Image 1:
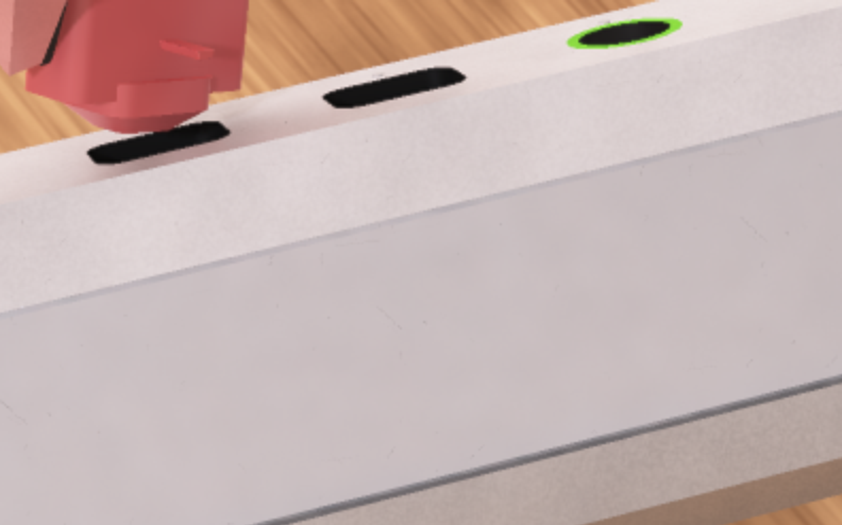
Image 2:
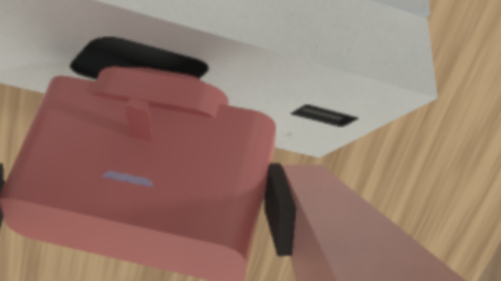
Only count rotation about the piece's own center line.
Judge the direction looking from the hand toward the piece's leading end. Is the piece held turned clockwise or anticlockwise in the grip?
Anticlockwise

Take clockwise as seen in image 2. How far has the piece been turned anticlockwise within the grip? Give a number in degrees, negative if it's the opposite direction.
6
